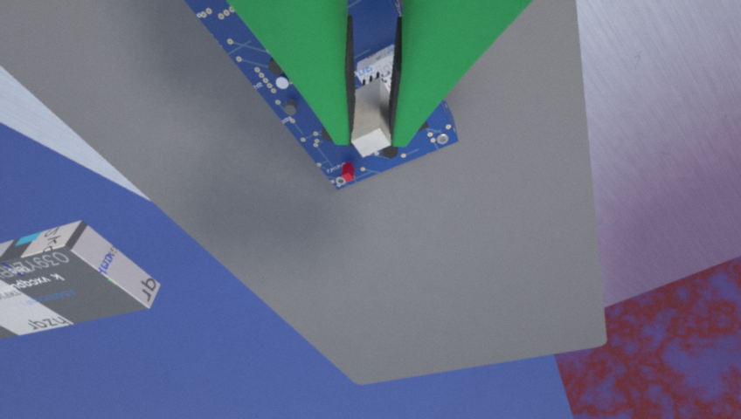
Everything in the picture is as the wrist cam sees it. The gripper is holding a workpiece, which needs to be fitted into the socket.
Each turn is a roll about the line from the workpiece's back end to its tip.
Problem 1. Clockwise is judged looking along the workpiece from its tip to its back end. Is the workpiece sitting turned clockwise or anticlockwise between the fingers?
Clockwise
